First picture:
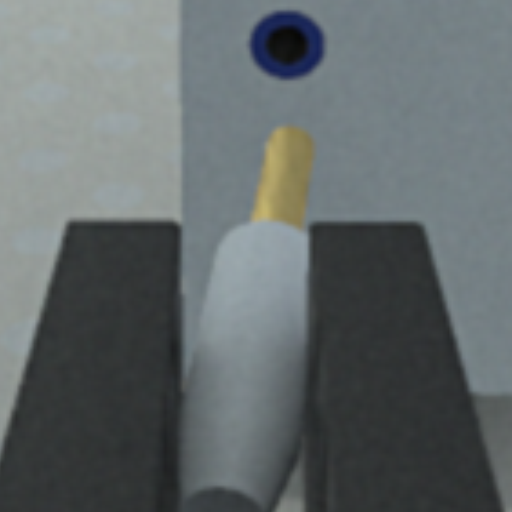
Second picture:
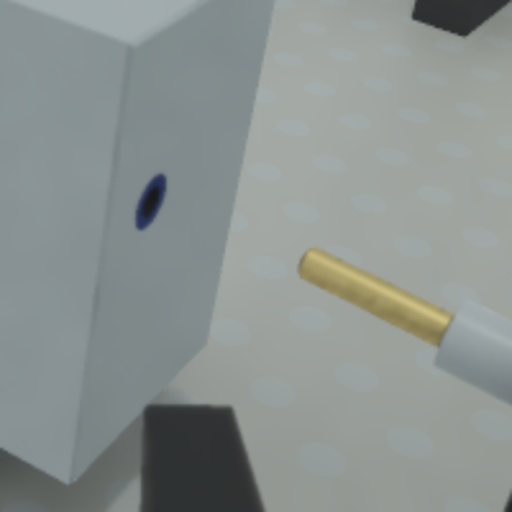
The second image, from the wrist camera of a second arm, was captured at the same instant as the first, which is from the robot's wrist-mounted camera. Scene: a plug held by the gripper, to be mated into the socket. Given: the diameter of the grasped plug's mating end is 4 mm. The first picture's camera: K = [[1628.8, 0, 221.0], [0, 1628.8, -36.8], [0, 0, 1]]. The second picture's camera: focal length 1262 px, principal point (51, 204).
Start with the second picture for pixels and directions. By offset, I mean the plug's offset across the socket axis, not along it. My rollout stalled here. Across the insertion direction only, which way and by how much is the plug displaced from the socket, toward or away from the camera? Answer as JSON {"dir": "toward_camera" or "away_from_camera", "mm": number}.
{"dir": "away_from_camera", "mm": 0.9}

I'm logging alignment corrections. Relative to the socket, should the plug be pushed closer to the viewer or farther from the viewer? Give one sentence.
It should be pushed closer to the viewer.

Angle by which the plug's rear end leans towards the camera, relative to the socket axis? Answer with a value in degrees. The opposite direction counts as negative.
1

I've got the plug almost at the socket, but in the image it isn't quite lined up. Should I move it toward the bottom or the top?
bottom
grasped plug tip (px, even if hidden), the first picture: (291, 143)
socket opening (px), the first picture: (287, 45)
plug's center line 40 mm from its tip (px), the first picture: (232, 470)
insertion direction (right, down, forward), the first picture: [0.08, -0.37, 0.92]
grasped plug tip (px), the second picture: (303, 260)
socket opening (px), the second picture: (150, 201)
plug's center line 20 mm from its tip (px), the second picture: (469, 342)
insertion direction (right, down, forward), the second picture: [-0.83, -0.36, 0.43]
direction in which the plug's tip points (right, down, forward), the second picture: [-0.79, -0.42, 0.45]
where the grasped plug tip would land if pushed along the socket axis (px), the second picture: (155, 198)
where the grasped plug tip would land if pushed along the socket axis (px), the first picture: (299, 45)

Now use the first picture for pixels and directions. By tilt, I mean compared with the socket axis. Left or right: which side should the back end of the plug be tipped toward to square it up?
Right
